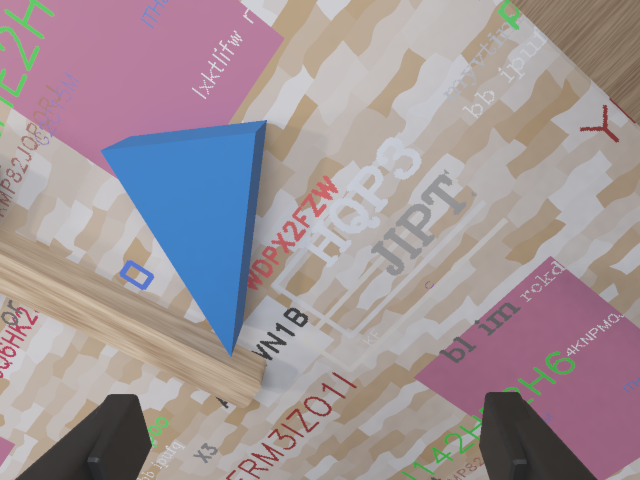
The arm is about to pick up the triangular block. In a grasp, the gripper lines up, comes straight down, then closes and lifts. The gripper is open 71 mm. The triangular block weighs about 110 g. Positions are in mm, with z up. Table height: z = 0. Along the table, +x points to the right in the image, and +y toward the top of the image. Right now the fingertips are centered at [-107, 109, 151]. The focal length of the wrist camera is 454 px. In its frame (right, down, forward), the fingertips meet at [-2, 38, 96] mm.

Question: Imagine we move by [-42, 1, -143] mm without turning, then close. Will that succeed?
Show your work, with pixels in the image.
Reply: Open fingertips: [177, 197] and [316, 192]
Their height above the table: 8 mm
Way in: a finger hits the triangular block at [162, 227].
Answer: No

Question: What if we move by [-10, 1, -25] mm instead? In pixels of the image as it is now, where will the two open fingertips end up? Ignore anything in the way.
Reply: [145, 344] and [413, 340]
